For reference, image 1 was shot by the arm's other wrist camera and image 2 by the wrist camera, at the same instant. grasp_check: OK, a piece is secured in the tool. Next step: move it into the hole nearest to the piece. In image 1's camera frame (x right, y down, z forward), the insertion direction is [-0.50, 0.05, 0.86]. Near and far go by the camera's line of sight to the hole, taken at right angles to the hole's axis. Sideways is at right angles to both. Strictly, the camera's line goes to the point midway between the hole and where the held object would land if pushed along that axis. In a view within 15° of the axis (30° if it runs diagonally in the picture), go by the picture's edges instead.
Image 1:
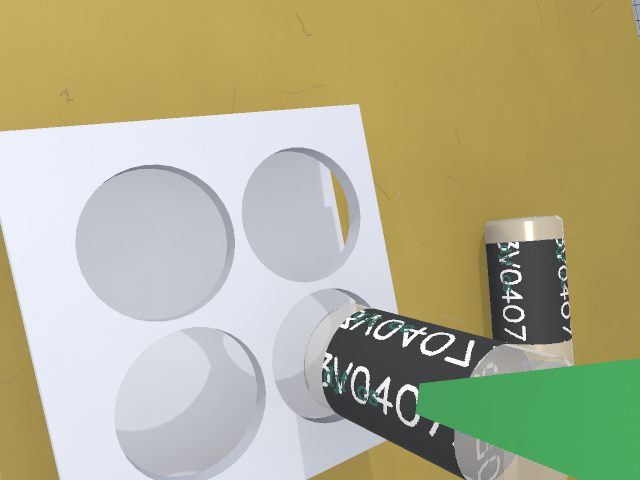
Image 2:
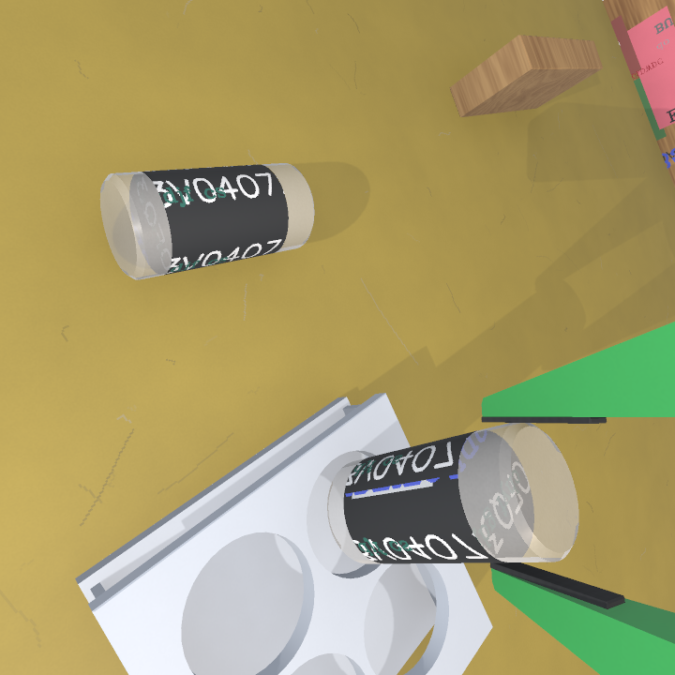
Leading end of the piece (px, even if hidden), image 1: (341, 354)
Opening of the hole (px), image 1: (332, 354)
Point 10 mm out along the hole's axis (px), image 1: (348, 359)
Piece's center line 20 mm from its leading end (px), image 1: (385, 371)
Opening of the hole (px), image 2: (357, 512)
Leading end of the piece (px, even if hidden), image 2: (361, 510)
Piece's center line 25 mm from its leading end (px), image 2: (412, 503)
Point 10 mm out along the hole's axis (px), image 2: (374, 516)
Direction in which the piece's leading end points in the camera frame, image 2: [-0.63, 0.35, 0.70]
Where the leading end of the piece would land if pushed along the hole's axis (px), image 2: (356, 509)
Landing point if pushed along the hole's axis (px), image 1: (336, 353)
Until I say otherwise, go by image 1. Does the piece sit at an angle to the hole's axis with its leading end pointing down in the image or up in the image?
Up
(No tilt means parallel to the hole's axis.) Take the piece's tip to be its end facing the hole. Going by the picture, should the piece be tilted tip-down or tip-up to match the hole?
tip-down
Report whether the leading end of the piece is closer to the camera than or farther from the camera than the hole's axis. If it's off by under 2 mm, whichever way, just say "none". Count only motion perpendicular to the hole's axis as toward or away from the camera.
none
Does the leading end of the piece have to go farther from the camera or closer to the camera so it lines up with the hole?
Closer
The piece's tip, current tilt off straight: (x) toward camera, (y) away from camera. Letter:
x
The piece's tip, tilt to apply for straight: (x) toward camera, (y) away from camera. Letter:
y
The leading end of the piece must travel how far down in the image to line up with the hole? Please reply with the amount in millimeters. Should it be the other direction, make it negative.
0.8
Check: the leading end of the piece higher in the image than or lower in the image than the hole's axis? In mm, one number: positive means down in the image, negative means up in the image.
-0.8
